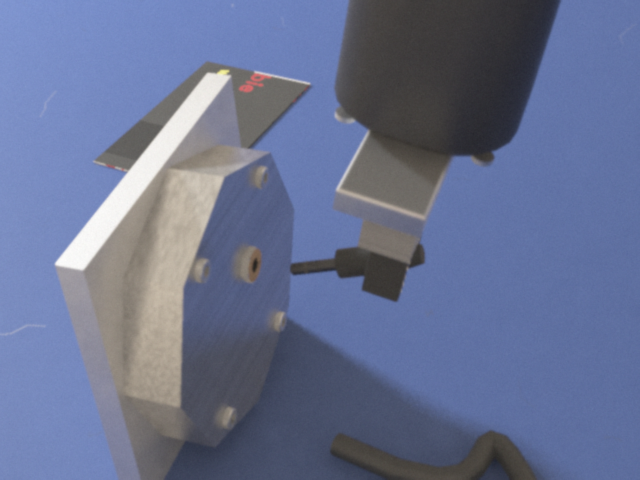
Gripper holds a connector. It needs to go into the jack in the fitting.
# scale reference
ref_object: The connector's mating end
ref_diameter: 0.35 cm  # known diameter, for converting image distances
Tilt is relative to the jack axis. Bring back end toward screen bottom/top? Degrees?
Toward screen bottom, 15°
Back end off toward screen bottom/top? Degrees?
Toward screen top, 15°
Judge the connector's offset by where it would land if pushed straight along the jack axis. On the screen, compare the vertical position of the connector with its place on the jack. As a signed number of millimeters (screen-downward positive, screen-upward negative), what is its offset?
-1 mm
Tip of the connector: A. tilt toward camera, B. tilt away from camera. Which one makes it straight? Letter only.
A
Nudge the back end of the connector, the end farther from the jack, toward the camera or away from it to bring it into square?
Away from it
